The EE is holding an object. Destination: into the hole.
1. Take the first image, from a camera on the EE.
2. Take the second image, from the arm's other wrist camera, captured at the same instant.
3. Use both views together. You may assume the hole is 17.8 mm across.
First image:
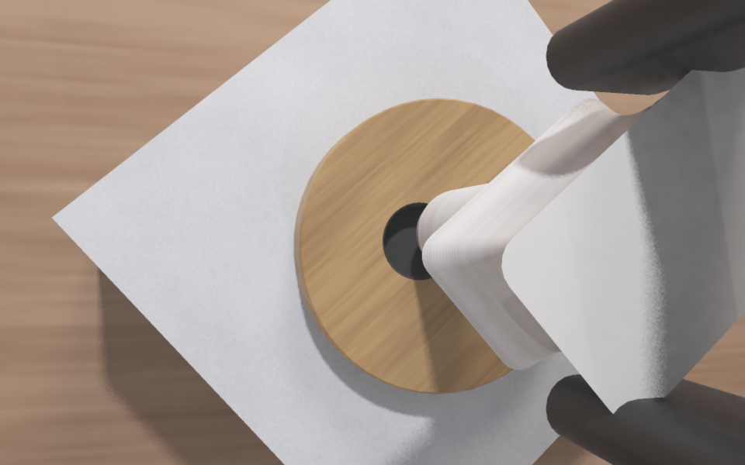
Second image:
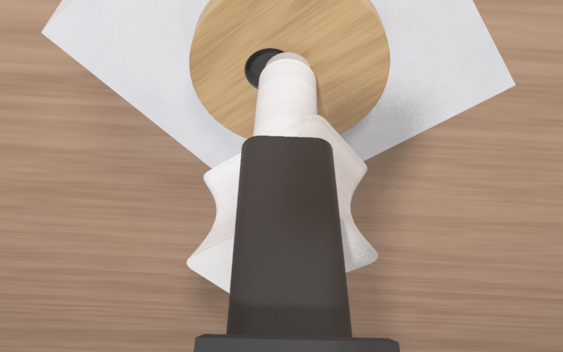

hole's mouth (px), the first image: [419, 241]
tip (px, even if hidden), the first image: [448, 232]
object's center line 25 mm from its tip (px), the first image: [491, 232]
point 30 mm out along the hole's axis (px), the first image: [470, 243]
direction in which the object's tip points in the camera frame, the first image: [-0.23, 0.00, 0.97]
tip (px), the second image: [287, 71]
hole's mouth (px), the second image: [270, 71]
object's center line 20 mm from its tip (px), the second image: [286, 106]
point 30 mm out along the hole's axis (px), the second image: [268, 125]
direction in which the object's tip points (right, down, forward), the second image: [0.03, -0.72, 0.69]
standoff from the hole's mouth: 3 mm
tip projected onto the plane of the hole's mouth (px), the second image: [287, 66]
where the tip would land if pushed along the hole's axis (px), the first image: [443, 232]

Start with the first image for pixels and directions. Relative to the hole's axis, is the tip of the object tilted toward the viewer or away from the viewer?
away

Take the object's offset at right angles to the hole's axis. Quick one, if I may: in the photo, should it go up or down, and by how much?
Down, 2 mm

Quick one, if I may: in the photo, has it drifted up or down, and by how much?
Up, 2 mm

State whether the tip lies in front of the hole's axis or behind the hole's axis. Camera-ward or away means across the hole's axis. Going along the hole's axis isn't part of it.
behind

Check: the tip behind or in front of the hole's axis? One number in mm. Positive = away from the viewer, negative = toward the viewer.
+6
